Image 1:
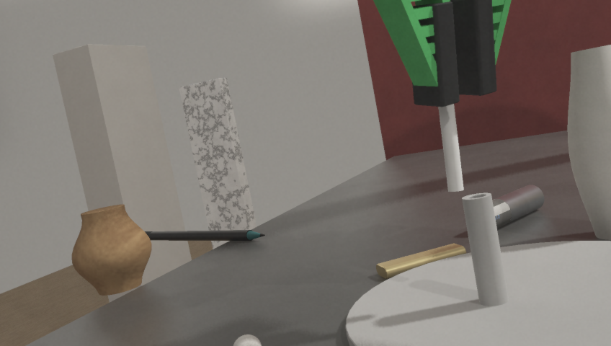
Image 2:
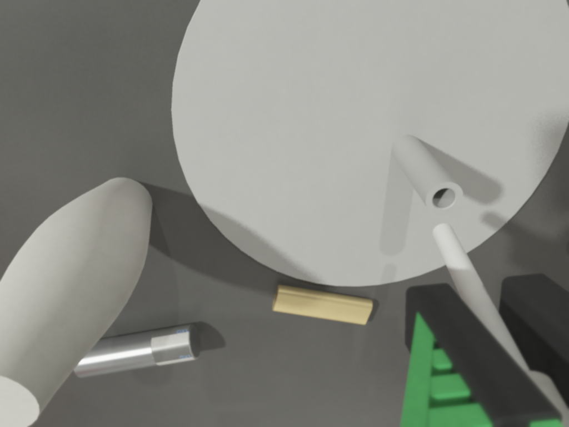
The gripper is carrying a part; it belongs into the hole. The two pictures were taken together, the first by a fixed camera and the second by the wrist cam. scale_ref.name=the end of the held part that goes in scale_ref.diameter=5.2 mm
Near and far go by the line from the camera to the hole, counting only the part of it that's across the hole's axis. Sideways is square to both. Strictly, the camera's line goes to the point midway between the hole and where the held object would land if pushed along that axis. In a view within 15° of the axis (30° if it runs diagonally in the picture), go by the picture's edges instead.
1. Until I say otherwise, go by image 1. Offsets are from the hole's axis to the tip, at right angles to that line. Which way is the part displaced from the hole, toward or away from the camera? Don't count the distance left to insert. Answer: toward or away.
away
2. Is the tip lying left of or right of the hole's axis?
Left
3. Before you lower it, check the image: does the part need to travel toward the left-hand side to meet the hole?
No
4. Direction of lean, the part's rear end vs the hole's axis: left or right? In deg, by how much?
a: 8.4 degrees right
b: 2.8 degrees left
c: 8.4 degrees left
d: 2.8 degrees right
d
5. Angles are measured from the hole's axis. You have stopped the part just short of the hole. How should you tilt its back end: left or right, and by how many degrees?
Left, 2.8°
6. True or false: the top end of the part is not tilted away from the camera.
False
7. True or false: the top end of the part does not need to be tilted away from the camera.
True
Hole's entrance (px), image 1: (476, 196)
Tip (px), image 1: (455, 190)
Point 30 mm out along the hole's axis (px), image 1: (461, 104)
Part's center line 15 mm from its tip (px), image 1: (450, 146)
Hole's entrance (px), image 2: (444, 198)
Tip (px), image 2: (442, 231)
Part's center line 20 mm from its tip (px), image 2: (467, 281)
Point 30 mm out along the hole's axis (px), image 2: (500, 272)
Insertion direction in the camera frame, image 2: [-0.02, -0.49, 0.87]
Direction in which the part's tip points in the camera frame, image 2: [0.06, -0.50, 0.86]
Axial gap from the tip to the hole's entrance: 1.8 mm
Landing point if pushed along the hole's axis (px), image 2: (440, 228)
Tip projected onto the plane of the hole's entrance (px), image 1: (456, 195)
